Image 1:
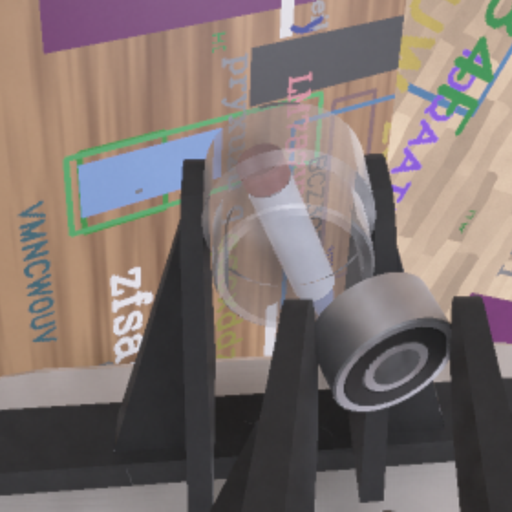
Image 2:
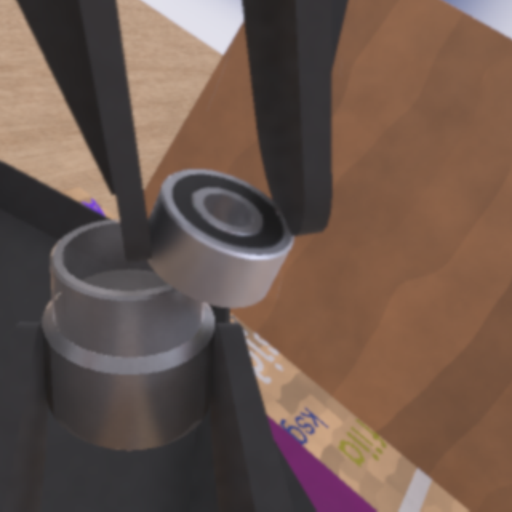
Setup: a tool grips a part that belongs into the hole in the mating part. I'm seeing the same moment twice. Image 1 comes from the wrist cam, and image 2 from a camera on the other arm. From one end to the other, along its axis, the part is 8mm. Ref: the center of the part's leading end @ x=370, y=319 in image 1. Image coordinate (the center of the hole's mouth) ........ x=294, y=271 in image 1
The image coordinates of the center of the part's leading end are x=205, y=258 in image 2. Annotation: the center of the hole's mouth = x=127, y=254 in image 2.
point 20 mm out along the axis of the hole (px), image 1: x=305, y=393
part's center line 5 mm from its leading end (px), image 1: x=386, y=349
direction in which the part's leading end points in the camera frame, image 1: [-0.41, -0.57, 0.71]
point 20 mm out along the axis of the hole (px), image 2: x=126, y=115
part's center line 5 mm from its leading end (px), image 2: x=219, y=228
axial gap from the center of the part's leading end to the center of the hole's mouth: 3.0 mm
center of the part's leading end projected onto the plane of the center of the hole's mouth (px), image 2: x=205, y=278
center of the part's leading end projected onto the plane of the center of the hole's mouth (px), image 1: x=367, y=303
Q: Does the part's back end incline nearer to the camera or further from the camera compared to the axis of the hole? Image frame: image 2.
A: nearer
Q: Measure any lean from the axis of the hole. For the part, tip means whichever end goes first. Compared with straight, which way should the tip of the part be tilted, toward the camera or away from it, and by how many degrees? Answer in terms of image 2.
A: Toward the camera, 7°
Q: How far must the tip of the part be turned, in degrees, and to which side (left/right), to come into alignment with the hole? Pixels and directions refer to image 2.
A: 18 degrees, right
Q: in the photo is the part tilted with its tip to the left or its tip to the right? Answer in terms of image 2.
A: left
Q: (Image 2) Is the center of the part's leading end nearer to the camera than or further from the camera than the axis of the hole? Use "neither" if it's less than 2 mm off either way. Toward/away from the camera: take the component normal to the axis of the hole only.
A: nearer
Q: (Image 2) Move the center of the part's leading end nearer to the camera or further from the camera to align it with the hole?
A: further
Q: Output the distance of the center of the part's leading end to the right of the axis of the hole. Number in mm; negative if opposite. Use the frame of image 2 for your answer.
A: 10.2
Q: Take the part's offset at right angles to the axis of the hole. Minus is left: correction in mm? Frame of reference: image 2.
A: -10.2 mm
